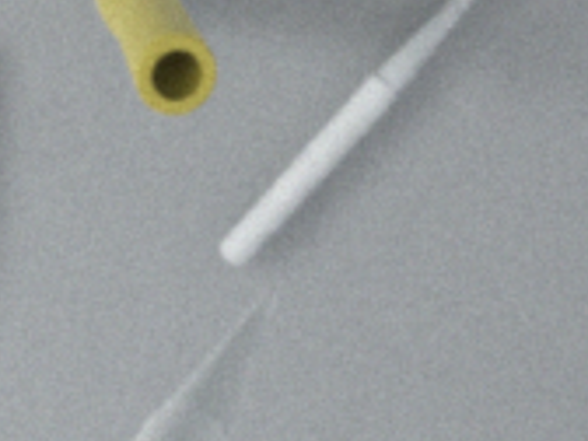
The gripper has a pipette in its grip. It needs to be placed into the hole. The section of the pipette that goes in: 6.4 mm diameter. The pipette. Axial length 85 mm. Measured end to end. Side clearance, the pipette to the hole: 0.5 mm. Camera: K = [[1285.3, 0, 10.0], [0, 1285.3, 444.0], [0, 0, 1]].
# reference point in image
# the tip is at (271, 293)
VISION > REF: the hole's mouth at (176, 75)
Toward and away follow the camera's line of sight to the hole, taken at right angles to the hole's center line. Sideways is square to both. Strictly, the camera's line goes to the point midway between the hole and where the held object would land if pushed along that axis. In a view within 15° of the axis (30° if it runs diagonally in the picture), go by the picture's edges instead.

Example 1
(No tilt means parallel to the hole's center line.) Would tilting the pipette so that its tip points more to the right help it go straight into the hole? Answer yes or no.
no

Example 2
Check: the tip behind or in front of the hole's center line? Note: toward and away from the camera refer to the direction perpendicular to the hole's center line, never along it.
behind

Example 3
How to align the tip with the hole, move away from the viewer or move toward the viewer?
toward

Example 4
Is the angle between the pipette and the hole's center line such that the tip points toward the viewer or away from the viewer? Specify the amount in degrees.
away, 12°

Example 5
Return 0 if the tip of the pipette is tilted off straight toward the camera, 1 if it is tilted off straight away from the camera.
1
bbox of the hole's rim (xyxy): [150, 49, 202, 101]
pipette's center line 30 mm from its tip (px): (203, 412)
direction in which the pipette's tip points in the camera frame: [0.36, -0.43, 0.83]
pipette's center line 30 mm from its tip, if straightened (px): (336, 429)
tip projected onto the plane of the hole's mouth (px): (195, 134)
